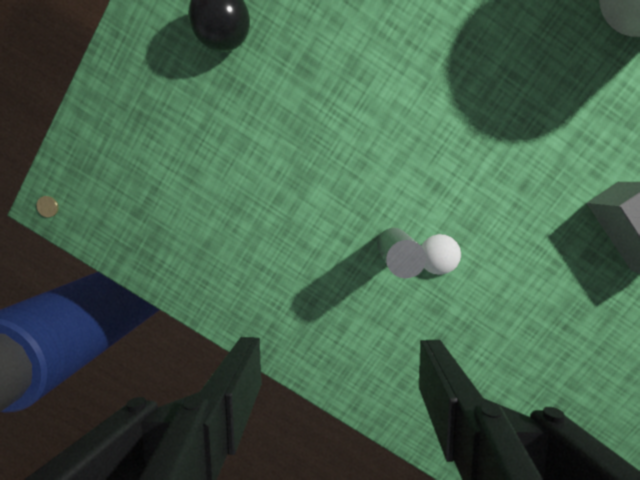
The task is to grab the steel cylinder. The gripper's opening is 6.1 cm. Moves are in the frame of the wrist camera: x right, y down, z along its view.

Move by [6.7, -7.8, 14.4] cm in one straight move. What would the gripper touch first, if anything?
Nothing

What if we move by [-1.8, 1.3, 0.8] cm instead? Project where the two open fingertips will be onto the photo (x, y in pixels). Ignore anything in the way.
[219, 387] and [369, 390]

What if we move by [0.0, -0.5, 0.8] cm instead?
[264, 341] and [413, 344]

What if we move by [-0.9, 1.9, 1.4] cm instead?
[245, 394] and [389, 397]

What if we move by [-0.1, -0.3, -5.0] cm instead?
[223, 412] and [467, 419]

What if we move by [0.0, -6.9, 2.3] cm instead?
[269, 192] and [405, 191]

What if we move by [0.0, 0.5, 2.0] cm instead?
[268, 356] and [406, 359]

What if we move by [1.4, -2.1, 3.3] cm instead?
[301, 294] and [430, 296]

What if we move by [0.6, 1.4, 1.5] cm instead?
[279, 381] and [422, 384]
